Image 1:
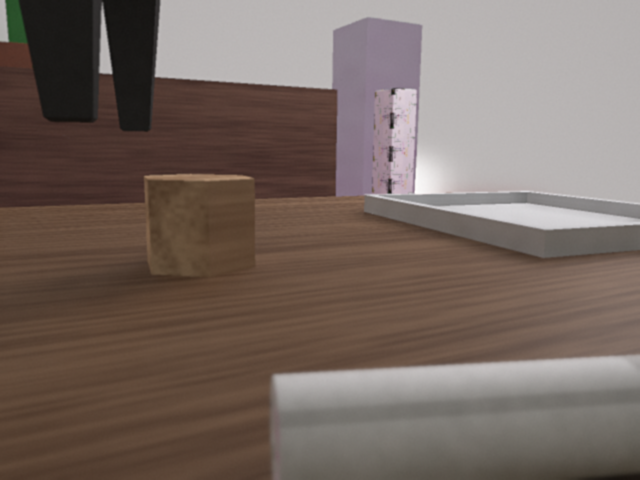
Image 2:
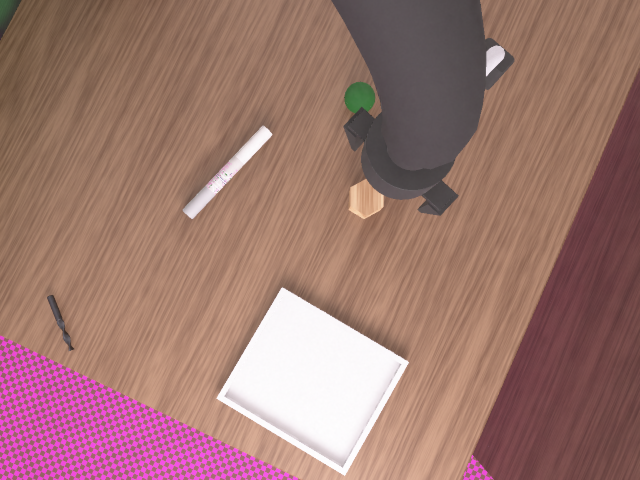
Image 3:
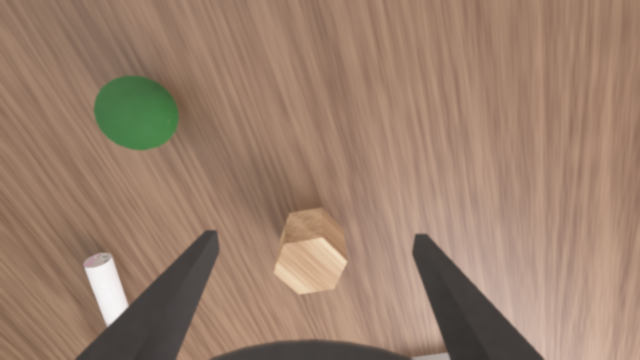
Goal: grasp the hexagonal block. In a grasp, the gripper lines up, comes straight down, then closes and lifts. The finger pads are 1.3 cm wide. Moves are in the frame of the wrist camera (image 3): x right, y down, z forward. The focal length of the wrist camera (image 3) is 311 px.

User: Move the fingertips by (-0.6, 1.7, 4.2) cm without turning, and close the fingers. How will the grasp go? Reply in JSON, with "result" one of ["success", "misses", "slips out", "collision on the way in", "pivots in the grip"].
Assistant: {"result": "success"}

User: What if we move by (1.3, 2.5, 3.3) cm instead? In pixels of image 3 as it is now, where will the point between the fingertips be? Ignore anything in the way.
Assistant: (338, 272)

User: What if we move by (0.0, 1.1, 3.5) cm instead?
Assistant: (316, 249)

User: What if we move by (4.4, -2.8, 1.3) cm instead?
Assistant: (399, 182)

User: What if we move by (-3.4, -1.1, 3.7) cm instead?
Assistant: (261, 211)
